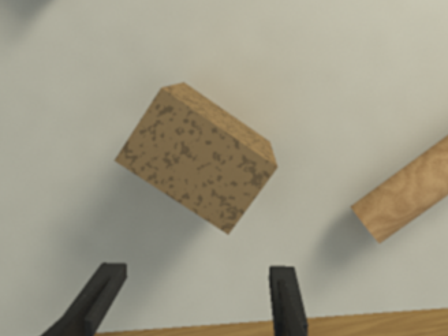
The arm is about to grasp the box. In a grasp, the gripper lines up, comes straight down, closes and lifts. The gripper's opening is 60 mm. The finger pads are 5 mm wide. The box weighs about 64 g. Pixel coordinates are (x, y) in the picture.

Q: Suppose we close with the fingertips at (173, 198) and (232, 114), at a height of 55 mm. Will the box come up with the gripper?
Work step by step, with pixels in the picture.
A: Way in: clear.
The fingers overlap it by 22 mm from their tips.
Width at the pads: 45 mm
Once gripped, the pads press on it head-on.
Weight: about 64 g
Center of mass: (203, 149), 2 mm horizontally from the middle of where it's gripped
The pads can hold that.
Answer: Yes
